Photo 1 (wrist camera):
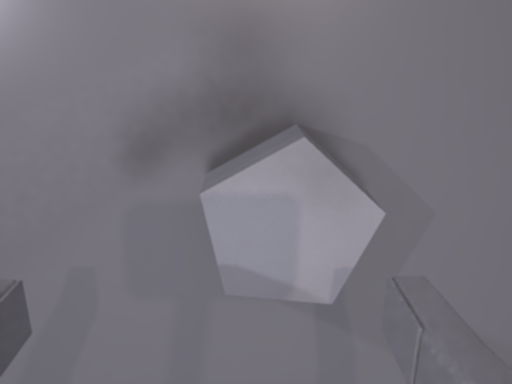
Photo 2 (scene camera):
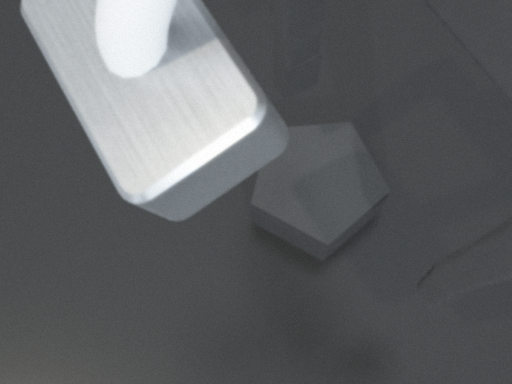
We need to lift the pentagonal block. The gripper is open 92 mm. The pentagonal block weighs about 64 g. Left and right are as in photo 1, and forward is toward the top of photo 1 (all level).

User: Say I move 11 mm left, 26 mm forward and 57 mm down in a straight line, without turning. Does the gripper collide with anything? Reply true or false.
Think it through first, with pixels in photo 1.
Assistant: Path of the gripper's tip: [207, 304] to [187, 153]
Height above the table: 72 mm to 15 mm
After 53 mm, a finger hits the pentagonal block at [322, 193].
Answer: true
